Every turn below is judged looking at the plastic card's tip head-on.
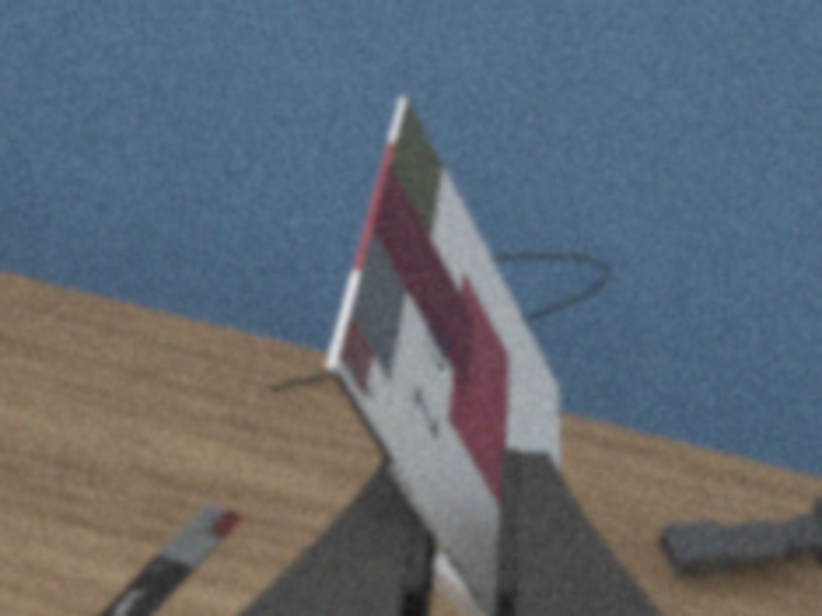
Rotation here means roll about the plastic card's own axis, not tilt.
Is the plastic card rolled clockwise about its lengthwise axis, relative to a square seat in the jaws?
Yes

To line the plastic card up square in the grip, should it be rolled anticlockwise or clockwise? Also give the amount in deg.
Anticlockwise, 28°
